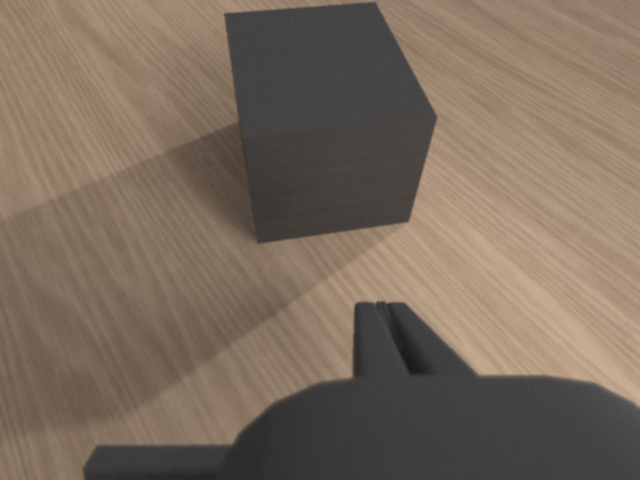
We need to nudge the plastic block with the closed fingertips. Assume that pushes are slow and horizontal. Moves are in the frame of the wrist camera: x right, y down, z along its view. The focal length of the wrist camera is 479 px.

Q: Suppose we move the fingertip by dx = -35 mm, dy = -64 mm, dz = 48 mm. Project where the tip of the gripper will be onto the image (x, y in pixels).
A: (275, 142)

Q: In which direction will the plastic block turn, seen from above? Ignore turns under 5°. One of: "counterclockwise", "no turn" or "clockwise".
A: clockwise
